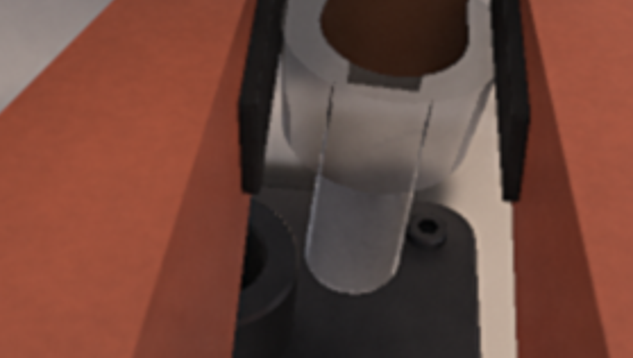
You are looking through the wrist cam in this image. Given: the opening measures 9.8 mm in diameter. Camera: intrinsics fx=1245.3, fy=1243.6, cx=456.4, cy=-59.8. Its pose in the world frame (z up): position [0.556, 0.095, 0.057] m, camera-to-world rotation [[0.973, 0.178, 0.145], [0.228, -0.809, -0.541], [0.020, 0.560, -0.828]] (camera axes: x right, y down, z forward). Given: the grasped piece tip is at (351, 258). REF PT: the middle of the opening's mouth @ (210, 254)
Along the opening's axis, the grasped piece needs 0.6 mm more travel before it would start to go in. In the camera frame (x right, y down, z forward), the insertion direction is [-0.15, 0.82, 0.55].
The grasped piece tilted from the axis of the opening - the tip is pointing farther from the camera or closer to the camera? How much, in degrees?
Closer, 1 deg

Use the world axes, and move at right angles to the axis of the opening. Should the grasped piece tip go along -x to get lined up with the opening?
Yes

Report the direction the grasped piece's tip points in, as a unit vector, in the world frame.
[0.05, -1.00, 0.02]

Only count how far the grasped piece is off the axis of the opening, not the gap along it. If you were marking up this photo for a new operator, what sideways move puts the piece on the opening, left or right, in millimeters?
Left, 13 mm

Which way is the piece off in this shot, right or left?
It's off to the right.

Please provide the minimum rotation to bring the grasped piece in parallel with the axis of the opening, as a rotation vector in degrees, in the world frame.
[1, 0, 2]

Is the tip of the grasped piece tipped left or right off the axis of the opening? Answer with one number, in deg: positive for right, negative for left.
-2

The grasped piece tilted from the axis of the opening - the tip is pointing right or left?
Left
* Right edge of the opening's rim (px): (264, 258)
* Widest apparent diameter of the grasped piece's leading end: 88 px
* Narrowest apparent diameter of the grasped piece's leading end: 67 px
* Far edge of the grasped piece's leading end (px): (352, 225)
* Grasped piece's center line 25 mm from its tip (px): (391, 47)
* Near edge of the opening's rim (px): (203, 297)
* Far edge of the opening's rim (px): (216, 214)
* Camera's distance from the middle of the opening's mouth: 12.0 cm
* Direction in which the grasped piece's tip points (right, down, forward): [-0.18, 0.83, 0.53]
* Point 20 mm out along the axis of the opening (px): (219, 89)
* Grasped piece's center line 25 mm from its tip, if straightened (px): (382, 49)
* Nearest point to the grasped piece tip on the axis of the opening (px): (210, 249)
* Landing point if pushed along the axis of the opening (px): (350, 262)
